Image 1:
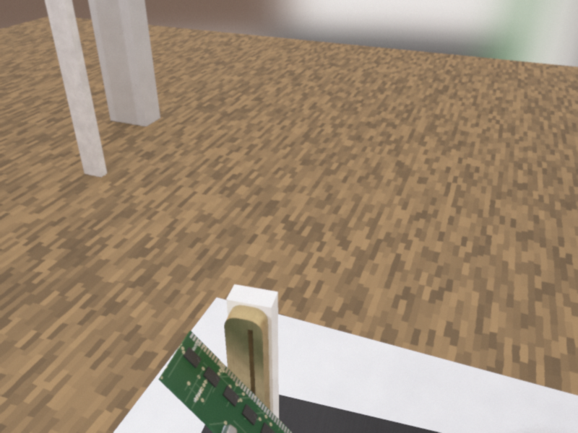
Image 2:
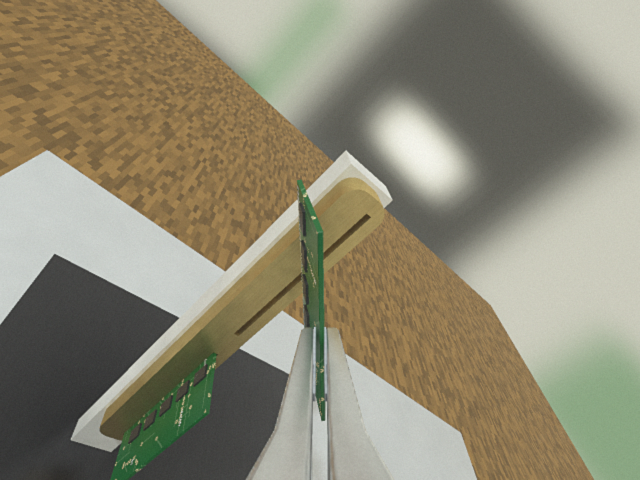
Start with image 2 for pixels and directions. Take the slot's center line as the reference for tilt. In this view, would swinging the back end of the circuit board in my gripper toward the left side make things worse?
No
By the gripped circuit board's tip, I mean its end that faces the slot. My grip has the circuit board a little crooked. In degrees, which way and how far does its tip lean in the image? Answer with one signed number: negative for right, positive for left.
6°
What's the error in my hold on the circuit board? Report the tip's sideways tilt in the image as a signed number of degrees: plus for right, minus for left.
-6°
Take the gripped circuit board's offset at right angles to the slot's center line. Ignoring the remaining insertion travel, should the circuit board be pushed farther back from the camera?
Yes.
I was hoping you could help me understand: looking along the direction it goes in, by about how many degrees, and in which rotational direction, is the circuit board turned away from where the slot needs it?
44° counterclockwise
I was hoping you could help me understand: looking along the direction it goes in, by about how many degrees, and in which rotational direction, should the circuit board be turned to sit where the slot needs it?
44° clockwise
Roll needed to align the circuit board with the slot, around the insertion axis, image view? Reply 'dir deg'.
cw 44
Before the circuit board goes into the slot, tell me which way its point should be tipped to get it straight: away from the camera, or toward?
Toward
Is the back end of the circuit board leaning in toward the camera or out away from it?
toward
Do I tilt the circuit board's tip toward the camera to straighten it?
Yes.
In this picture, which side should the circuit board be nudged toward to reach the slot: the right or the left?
It should be nudged toward the left.
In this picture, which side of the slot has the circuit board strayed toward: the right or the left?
It has strayed toward the right.
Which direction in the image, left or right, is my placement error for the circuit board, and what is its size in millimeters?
Right, 2.8 mm
